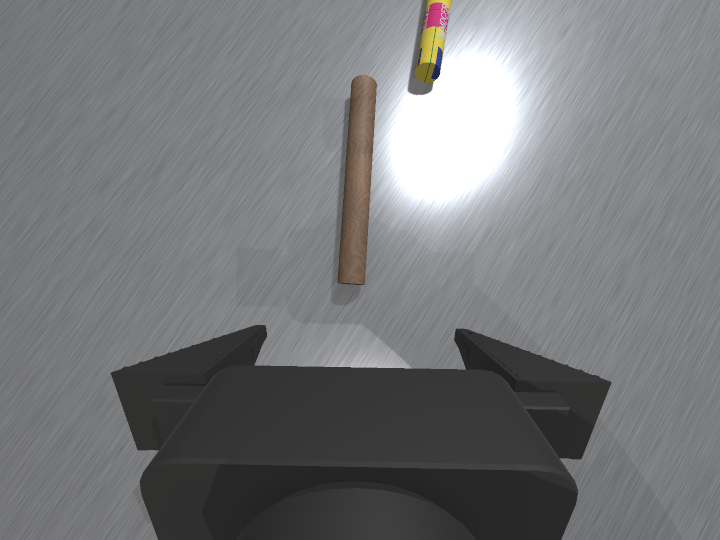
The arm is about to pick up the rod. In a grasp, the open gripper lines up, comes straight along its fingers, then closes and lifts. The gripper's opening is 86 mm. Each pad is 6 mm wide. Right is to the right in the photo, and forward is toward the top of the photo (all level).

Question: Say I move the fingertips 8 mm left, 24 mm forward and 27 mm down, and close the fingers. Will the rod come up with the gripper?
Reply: No.

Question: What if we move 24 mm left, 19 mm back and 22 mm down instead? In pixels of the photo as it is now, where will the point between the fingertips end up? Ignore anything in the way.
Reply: (315, 363)

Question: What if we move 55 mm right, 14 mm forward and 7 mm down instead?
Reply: (473, 301)

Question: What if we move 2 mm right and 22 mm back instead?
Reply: (364, 383)
